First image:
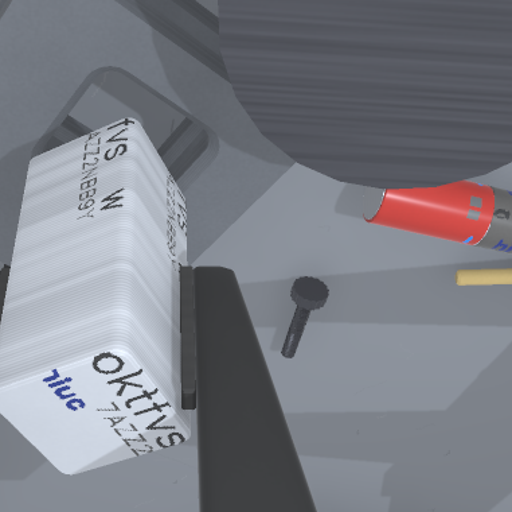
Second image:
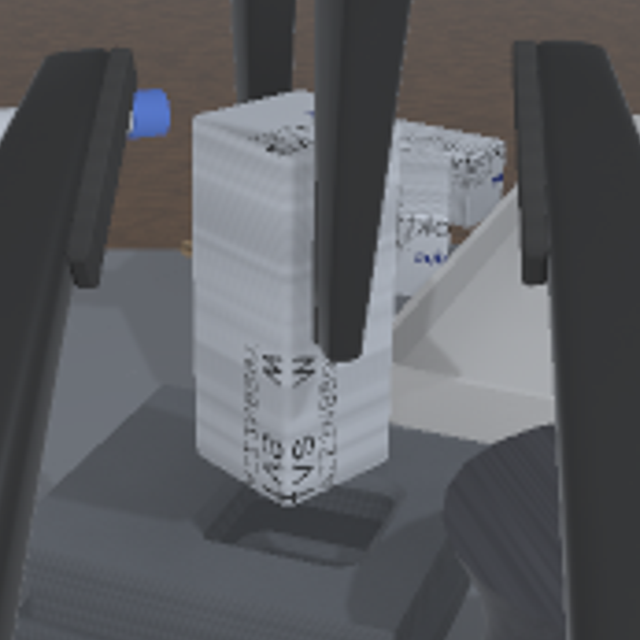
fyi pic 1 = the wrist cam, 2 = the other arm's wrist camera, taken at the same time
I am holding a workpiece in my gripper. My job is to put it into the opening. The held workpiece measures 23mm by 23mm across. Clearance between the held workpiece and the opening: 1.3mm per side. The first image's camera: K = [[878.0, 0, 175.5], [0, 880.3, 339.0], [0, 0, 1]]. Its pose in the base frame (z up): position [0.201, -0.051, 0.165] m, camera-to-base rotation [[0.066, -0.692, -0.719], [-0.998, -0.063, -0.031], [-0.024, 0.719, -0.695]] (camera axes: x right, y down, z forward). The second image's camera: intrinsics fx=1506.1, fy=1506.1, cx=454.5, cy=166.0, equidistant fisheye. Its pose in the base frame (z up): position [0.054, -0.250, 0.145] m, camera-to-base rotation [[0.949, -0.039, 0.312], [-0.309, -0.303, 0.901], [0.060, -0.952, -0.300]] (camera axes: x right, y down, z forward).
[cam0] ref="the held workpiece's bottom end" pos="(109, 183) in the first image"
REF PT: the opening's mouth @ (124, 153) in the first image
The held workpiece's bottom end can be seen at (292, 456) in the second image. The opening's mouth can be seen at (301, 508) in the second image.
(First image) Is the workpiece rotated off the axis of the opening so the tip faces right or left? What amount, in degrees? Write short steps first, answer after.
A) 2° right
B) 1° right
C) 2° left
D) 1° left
Tip at (109, 183)
50 mm back along its center line: (94, 385)
If it were straight, that would be at (83, 381)
The difference has a component of 10.9 px right
At about 6.66 px/mm, that's 10.9 / 6.66 = 1.6 mm
Its rear end leans asin(1.6 / 50) = 2° that way, so its tip points left
Answer: C
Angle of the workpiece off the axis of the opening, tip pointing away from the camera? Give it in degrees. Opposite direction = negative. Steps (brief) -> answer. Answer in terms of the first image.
If it were straight, the workpiece would be seen about 36° from end-on
It's seen about 37° from end-on
Its rear end leans 37 - 36 = 1° farther from the camera, so its tip points closer to the camera
Answer: -1
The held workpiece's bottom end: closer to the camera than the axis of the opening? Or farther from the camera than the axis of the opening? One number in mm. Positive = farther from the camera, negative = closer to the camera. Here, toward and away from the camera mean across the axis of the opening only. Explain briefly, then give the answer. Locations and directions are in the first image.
The first image: tip at (109, 183), opening at (124, 153)
The second image: tip at (292, 456), opening at (301, 508)
Let g be the gap along the axis, d the offset away from the first image's camera, and s the offset to the right in the first image
s ≈ -2.2 mm
In the first image it looks 5.8 mm out along the axis: 0.56 g + 0.83 d + 0.01 s = 5.8
In the second image it looks 8.4 mm out along the axis: 0.86 g - 0.08 d - 0.5 s = 8.4
Solving: g = 8.6 mm, d = 1.2 mm
Answer: 1.2
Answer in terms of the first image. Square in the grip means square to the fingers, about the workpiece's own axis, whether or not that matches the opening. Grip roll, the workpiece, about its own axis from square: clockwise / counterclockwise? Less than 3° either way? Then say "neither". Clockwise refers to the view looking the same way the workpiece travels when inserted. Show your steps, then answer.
Across its tip, its midline runs from (59, 203) to (161, 161)
Square in the fingers, that would run from (51, 183) to (167, 182)
So it's rolled about 25° counterclockwise
Answer: Counterclockwise
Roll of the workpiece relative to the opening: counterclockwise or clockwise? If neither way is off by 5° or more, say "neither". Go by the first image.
Clockwise
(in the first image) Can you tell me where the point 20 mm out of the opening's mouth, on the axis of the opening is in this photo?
(117, 217)
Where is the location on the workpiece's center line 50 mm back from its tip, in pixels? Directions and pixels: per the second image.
(295, 161)
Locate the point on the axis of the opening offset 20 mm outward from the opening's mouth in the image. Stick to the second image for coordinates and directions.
(303, 398)
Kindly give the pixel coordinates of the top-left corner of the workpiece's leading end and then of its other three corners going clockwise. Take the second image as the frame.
(195, 452), (296, 409), (389, 459), (287, 508)
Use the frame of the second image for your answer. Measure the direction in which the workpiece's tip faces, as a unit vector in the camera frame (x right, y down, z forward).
[-0.05, 0.94, 0.33]
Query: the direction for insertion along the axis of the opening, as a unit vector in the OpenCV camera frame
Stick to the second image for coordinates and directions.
[-0.06, 0.95, 0.30]
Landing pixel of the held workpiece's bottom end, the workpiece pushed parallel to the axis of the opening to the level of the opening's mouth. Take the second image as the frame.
(291, 501)
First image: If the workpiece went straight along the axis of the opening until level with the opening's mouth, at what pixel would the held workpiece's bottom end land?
(112, 157)
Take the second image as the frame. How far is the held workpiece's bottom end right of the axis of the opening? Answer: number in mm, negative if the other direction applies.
-1.5
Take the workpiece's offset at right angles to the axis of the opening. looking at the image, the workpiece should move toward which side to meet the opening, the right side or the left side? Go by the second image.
the right side
